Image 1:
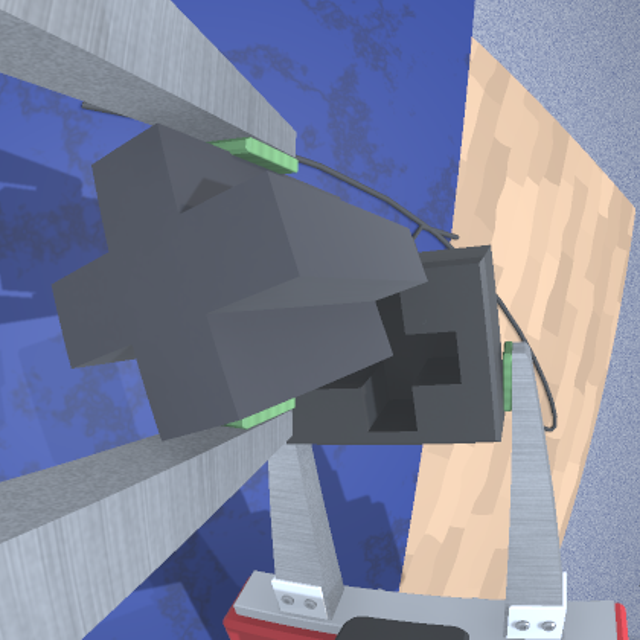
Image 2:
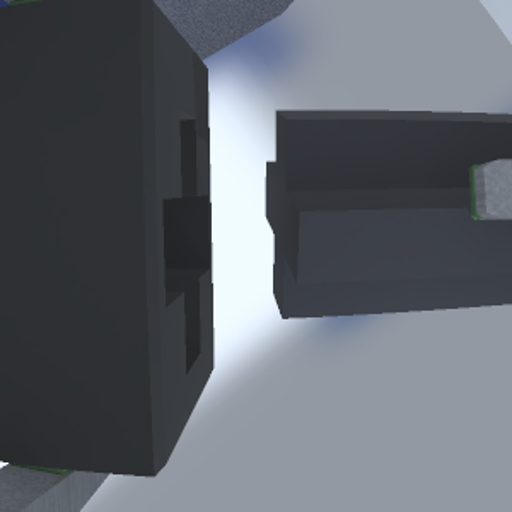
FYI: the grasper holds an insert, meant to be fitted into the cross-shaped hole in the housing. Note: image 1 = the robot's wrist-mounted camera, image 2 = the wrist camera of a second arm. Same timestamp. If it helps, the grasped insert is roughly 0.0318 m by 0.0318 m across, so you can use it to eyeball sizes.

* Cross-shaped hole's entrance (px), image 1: (382, 362)
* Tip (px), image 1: (341, 284)
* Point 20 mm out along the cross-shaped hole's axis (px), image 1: (354, 396)
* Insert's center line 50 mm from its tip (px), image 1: (181, 281)
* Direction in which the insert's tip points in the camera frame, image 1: [0.30, 0.03, 0.95]
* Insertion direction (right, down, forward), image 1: [0.27, -0.16, 0.95]
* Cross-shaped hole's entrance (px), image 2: (191, 240)
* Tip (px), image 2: (279, 214)
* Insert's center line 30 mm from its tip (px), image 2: (453, 209)
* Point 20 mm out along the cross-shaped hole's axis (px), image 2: (345, 239)
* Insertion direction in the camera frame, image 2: [-0.99, 0.01, 0.16]
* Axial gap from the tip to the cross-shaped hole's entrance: 1.09 cm
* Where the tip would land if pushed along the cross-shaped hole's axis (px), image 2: (211, 215)
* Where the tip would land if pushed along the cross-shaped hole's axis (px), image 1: (358, 274)

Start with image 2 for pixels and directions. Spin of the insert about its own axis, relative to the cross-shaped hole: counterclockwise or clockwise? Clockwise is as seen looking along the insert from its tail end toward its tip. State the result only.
Counterclockwise

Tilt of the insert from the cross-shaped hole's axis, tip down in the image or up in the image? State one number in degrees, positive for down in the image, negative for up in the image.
1

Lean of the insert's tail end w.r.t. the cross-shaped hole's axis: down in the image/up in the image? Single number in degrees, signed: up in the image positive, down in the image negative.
1

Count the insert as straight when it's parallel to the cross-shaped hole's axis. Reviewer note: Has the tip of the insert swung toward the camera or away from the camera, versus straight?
The tip has swung 11° toward the camera.

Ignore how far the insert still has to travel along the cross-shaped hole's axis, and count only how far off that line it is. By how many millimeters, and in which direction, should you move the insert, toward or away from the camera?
19.2 mm toward the camera

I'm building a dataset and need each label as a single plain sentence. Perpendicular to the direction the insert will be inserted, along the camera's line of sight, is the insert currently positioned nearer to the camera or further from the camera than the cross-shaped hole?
It is positioned further from the camera.

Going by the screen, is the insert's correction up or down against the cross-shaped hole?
The correction is down on the screen.

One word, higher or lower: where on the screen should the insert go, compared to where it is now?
lower

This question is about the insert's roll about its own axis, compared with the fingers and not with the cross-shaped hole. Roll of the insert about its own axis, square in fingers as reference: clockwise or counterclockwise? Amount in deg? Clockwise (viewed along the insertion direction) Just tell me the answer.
Counterclockwise, 20 deg

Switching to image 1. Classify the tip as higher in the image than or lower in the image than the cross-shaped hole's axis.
Higher

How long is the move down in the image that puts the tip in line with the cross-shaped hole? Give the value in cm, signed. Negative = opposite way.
1.88

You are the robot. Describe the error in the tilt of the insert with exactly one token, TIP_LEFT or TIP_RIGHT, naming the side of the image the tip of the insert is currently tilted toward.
TIP_RIGHT
